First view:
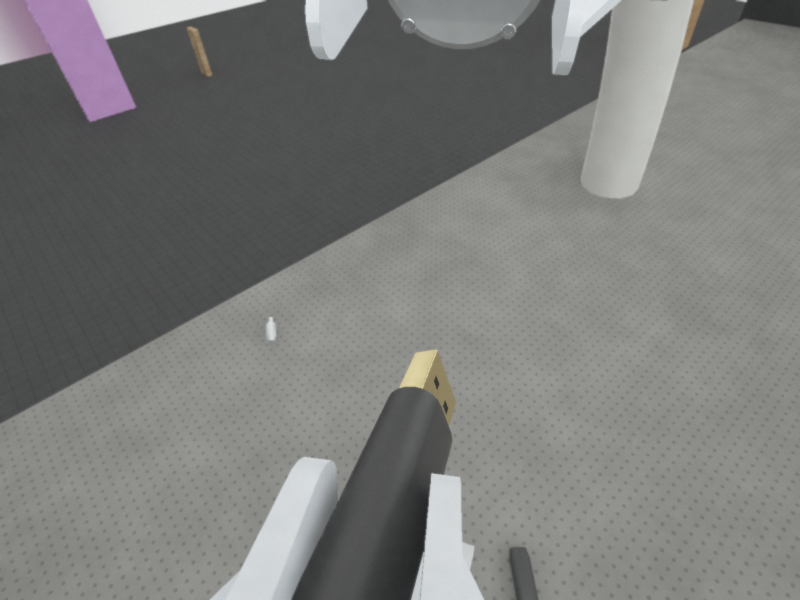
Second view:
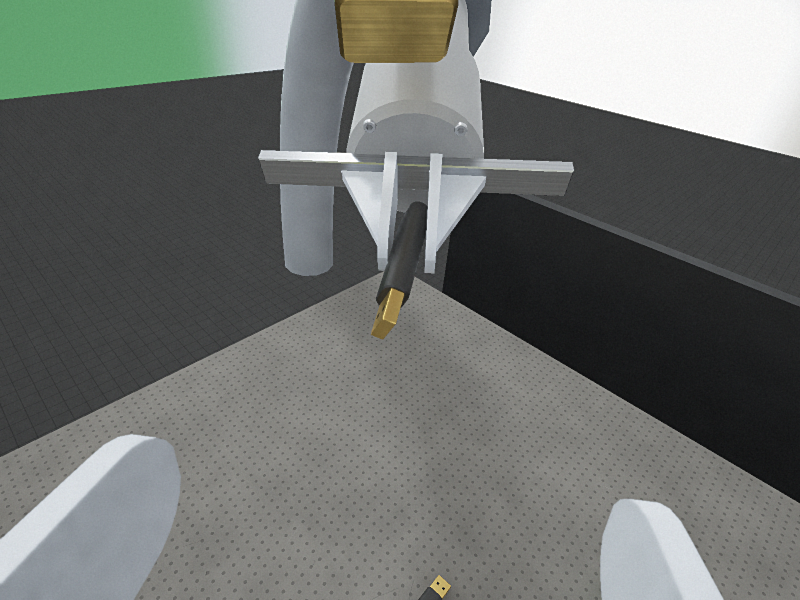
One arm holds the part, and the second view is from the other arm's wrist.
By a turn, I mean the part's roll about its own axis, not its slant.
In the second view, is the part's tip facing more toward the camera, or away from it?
toward
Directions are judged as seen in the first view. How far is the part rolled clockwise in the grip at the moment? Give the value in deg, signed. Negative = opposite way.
-22
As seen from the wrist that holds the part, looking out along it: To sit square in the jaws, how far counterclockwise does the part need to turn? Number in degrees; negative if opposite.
-22
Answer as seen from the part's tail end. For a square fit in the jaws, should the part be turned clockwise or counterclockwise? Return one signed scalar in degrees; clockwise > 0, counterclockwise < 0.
22
